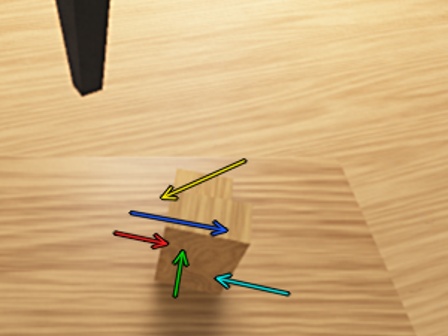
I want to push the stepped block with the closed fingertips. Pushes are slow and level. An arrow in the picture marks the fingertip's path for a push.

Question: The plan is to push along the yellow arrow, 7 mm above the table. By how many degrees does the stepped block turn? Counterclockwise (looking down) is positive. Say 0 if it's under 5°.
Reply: 32

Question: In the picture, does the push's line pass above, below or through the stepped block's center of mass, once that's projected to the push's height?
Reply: Above it

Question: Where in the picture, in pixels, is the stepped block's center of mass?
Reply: (198, 236)

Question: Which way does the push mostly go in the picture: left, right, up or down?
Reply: left

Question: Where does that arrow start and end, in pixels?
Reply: From (244, 160) to (162, 197)
